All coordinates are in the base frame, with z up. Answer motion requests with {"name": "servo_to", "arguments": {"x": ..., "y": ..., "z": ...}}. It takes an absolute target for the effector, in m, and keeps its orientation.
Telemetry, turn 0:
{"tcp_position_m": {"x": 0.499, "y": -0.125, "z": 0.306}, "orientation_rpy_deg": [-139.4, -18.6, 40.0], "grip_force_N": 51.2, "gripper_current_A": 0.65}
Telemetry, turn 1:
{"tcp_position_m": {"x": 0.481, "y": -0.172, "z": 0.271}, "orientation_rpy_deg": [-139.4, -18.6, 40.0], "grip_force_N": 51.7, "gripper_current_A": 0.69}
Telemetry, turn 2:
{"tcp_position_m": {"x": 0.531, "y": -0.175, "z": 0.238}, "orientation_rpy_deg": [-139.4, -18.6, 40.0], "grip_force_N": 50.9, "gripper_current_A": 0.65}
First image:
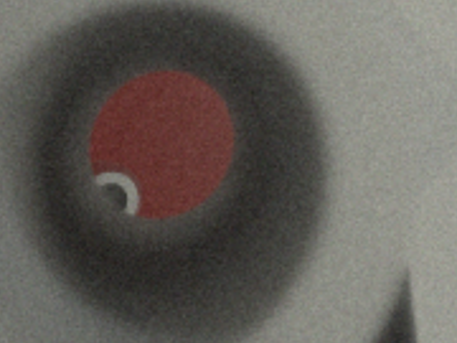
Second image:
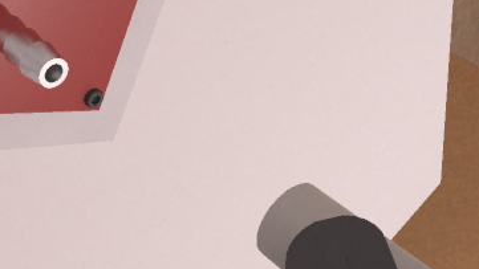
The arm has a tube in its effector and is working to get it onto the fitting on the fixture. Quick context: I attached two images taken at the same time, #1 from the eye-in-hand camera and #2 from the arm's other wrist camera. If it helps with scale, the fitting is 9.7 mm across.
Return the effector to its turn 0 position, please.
{"name": "servo_to", "arguments": {"x": 0.499, "y": -0.125, "z": 0.306}}

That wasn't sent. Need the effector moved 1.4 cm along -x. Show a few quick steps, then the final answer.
Now at {"x": 0.531, "y": -0.175, "z": 0.238}
Move by {"x": -0.014, "y": 0.000, "z": 0.000}
x: 0.531 - 0.014 = 0.517
y: -0.175 + 0.000 = -0.175
z: 0.238 + 0.000 = 0.238
So: {"name": "servo_to", "arguments": {"x": 0.517, "y": -0.175, "z": 0.238}}
